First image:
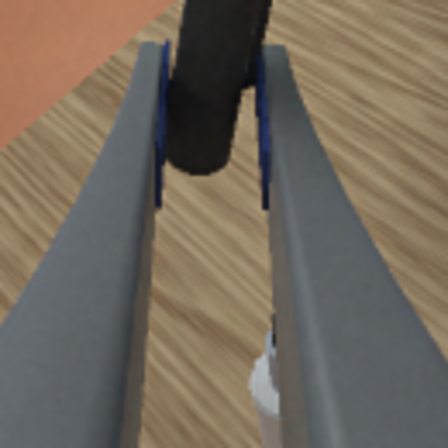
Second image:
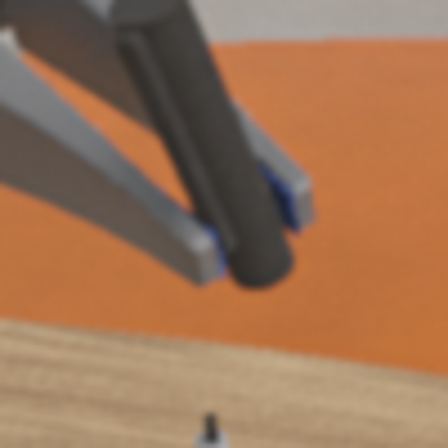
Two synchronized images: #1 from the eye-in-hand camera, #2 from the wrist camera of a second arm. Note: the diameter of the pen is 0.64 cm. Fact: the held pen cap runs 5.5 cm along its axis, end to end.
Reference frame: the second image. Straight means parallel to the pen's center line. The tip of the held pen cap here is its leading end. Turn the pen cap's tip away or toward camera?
toward
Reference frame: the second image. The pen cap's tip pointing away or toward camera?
away
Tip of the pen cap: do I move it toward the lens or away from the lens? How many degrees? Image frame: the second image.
Toward the lens, 10°
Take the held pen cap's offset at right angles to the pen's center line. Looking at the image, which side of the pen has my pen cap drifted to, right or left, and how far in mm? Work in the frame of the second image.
Right, 9 mm
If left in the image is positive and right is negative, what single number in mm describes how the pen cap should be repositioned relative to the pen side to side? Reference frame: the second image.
+9 mm
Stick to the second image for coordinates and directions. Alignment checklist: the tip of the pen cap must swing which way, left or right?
left
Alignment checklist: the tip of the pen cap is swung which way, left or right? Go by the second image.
right
